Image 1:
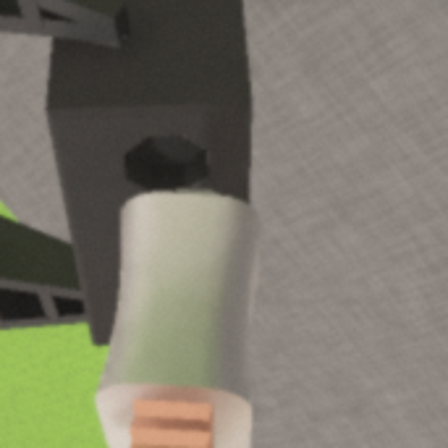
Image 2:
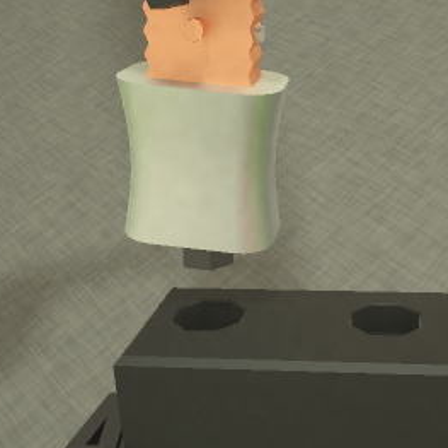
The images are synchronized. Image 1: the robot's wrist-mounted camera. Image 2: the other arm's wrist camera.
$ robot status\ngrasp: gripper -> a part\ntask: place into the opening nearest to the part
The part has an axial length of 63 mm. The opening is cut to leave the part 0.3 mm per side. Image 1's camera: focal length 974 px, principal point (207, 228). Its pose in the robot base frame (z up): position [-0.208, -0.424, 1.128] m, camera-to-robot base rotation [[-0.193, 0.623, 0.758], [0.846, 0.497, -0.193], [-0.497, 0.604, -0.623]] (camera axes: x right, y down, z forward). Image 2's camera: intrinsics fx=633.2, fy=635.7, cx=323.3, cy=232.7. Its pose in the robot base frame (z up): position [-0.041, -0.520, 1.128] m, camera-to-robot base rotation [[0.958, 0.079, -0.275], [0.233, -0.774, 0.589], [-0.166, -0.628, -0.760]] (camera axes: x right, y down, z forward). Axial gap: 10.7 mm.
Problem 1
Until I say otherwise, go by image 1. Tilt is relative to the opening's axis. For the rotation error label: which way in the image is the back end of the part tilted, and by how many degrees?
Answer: Left, 6°
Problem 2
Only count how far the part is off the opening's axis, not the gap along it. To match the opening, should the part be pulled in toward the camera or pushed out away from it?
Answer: Pushed out
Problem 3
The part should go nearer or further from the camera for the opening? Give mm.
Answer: Further, 1 mm.
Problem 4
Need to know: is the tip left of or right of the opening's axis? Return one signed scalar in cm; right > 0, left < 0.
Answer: 0.4
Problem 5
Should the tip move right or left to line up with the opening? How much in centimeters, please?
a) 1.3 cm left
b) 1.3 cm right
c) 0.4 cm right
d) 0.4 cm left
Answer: d
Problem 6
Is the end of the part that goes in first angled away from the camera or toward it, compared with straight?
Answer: toward
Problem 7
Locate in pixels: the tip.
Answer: (196, 212)
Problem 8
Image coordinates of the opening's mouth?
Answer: (167, 166)
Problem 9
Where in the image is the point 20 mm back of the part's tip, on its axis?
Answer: (185, 330)
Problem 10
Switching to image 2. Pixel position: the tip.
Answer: (205, 254)
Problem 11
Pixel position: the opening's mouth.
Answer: (209, 314)
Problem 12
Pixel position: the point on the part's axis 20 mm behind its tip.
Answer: (205, 157)
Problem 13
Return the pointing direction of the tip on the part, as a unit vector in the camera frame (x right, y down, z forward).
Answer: [-0.08, 0.90, 0.43]
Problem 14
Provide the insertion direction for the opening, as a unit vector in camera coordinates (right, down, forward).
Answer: [0.01, 0.95, 0.32]
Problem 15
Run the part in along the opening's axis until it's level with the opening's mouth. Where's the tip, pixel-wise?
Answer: (209, 304)
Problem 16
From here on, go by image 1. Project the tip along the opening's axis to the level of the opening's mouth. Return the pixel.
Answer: (193, 160)
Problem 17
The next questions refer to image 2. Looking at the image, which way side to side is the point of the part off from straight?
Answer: Left
